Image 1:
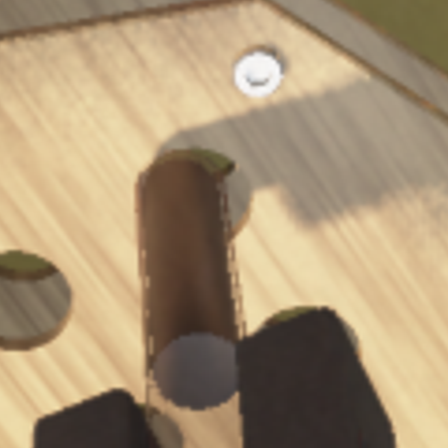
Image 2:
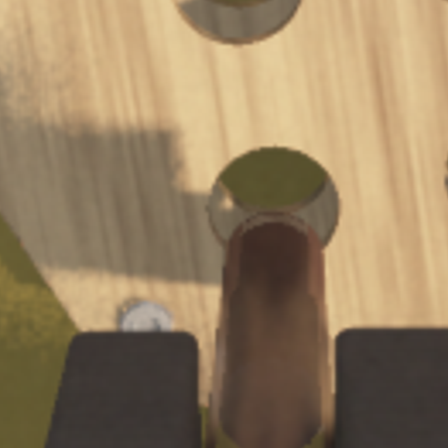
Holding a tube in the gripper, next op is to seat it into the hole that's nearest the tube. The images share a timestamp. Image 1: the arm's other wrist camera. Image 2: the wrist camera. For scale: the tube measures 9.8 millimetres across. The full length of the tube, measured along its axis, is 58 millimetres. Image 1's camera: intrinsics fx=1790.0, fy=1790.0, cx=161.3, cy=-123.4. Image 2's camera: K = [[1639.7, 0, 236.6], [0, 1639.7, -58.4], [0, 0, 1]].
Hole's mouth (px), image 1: (193, 201)
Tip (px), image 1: (179, 185)
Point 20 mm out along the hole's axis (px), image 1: (198, 302)
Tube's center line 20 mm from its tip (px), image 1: (190, 291)
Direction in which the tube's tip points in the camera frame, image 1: [-0.04, -0.36, 0.93]
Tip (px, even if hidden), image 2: (274, 256)
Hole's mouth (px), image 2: (273, 209)
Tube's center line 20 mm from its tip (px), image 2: (272, 341)
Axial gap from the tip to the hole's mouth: 2.6 mm
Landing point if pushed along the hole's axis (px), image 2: (274, 245)
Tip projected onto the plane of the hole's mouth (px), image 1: (179, 173)

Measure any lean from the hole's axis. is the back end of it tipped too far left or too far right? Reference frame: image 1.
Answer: right

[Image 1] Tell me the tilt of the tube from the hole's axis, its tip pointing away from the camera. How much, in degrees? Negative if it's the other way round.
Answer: -2

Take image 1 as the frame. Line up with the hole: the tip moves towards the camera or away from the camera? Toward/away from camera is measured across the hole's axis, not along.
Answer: Away

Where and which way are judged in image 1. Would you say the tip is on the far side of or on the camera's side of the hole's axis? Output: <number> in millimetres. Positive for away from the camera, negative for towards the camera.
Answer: -3.5

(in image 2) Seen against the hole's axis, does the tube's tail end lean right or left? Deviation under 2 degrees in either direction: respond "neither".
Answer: neither
